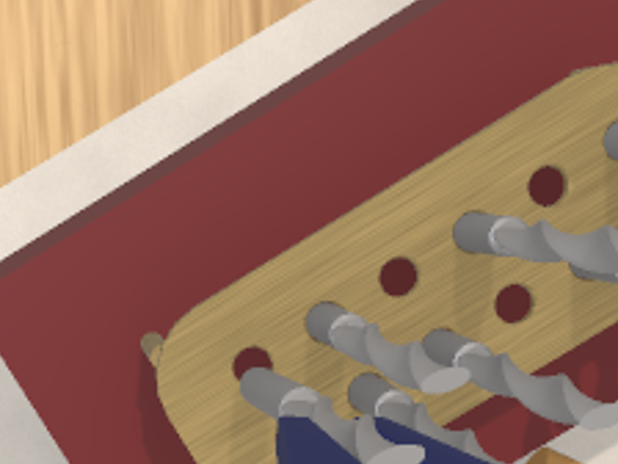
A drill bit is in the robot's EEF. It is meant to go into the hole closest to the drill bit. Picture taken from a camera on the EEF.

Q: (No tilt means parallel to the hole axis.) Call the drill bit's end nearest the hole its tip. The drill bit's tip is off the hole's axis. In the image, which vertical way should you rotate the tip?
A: Up

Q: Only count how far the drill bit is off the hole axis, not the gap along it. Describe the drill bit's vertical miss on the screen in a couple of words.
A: Too far down

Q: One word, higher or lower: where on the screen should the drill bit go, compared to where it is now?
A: higher

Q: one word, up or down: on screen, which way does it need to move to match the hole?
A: up
